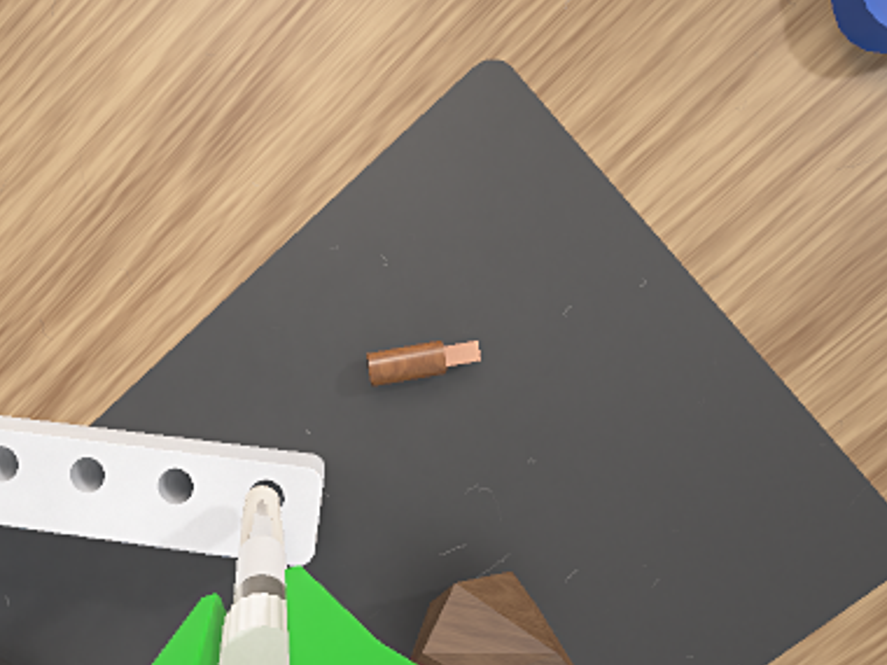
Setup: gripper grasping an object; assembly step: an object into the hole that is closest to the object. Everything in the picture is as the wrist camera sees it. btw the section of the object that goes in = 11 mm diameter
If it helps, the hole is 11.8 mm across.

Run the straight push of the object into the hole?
No. Swing the object's tail end 6° left and 6° up in the image, pivoting on its leading end. Then push it straight in.

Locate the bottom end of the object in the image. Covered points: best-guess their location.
[261, 502]

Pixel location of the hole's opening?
[265, 498]

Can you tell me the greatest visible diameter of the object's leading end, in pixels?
33 px

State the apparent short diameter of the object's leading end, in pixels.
32 px

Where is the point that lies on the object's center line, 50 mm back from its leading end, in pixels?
[261, 557]

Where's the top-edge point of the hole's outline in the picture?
[265, 479]

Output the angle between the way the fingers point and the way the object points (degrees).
0°

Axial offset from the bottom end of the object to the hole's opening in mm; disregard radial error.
Can't tell exactly when looking along the axis: about 0 to 16 mm. A look from the side would help.

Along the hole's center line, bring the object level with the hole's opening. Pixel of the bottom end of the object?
[265, 497]

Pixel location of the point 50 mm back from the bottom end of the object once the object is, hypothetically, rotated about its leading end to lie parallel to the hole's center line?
[239, 536]
